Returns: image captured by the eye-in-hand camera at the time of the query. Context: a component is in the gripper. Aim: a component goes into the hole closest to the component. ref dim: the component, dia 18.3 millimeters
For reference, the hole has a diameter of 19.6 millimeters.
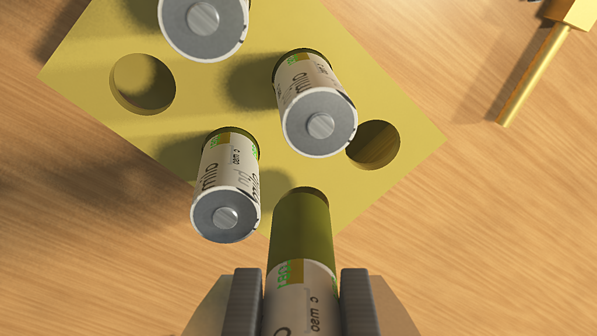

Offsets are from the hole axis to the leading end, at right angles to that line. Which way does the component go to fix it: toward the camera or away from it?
Away from the camera, 11 mm.

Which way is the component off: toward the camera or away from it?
Toward the camera, 11 mm.

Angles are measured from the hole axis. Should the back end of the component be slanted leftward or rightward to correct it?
It should be slanted rightward.

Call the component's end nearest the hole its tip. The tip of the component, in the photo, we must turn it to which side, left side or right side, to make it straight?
left

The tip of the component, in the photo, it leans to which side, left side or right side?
right

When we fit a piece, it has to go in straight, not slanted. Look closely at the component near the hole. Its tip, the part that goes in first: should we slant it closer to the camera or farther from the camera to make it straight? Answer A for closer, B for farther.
A

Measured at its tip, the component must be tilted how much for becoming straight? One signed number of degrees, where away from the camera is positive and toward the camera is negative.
-2°

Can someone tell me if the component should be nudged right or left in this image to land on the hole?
It should be nudged right.

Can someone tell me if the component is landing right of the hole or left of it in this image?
It's landing left of it.
